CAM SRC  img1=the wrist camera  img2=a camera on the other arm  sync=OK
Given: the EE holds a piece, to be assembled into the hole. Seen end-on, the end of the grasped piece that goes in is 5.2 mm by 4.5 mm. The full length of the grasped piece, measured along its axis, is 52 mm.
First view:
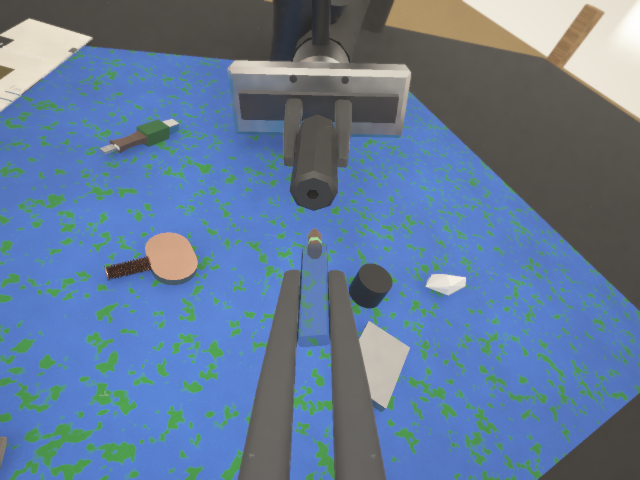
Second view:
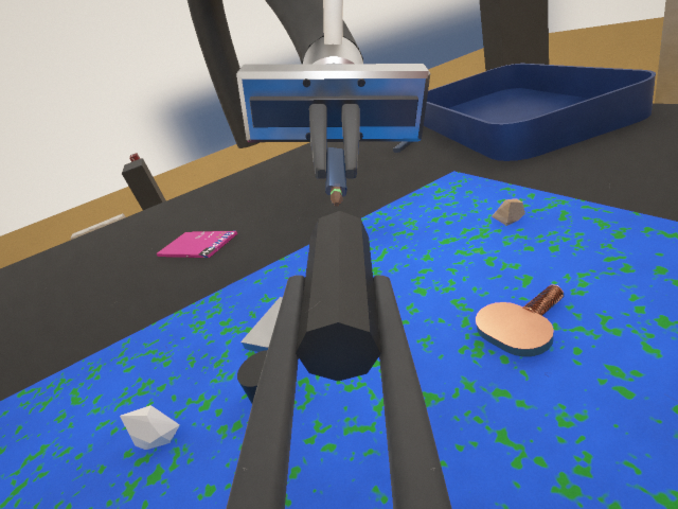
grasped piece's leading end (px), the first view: [314, 230]
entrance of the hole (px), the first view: [312, 194]
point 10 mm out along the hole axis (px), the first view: [311, 208]
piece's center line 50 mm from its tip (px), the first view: [313, 335]
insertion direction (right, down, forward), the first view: [0.02, -0.68, 0.74]
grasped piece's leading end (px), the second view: [336, 204]
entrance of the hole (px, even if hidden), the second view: [340, 234]
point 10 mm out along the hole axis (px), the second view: [340, 220]
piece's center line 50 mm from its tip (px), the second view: [335, 153]
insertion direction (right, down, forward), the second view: [-0.01, 0.56, -0.83]
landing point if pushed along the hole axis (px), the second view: [335, 233]
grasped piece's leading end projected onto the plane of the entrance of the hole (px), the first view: [316, 194]
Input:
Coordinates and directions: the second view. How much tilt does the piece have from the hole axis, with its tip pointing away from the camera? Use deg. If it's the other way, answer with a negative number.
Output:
5
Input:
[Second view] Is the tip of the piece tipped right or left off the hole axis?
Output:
right
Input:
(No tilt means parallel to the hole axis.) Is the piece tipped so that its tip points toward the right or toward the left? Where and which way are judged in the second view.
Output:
Its tip points toward the right.
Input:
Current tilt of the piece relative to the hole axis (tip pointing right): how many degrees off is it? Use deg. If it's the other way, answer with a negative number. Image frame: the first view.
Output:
-1
